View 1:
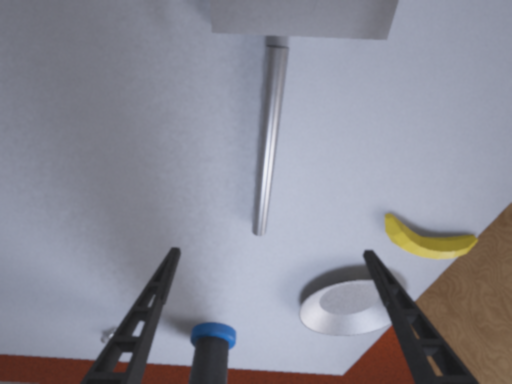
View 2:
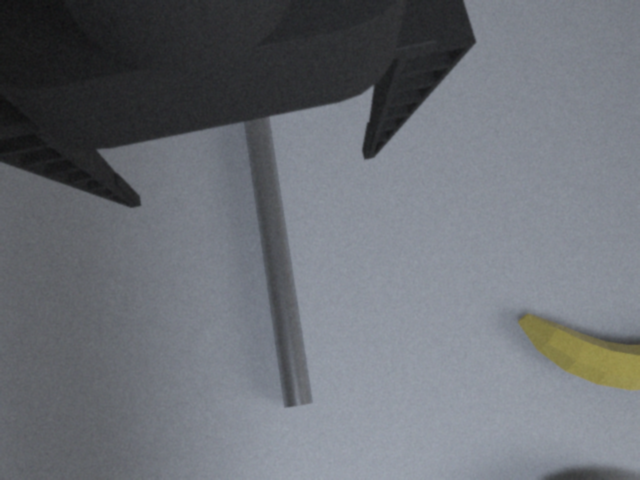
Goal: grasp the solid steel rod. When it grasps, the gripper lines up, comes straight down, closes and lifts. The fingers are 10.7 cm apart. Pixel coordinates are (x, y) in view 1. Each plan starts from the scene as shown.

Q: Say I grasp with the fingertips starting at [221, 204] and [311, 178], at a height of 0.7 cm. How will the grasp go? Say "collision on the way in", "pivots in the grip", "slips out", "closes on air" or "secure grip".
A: pivots in the grip

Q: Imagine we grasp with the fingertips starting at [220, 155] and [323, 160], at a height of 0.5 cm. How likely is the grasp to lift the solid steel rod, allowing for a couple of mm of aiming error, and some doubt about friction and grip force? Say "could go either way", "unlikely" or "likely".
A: likely

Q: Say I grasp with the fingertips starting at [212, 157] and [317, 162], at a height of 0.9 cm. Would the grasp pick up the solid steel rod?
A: Yes.

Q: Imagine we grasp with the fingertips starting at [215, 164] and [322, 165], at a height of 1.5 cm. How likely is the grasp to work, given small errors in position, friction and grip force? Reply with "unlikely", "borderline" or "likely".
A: borderline

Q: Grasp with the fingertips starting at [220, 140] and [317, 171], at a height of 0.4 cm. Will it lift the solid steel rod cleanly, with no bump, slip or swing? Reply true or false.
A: true

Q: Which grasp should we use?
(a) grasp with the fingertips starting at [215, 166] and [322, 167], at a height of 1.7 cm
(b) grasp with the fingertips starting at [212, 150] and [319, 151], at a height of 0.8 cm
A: (b)

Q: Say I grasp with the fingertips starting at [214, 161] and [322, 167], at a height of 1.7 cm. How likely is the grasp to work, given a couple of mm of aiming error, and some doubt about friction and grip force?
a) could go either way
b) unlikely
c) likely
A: b

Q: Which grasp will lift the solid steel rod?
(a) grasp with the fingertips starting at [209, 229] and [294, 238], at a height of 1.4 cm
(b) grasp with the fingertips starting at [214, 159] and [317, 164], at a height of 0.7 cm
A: (b)

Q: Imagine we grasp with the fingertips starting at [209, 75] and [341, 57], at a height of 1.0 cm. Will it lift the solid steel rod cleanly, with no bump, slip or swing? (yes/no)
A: no
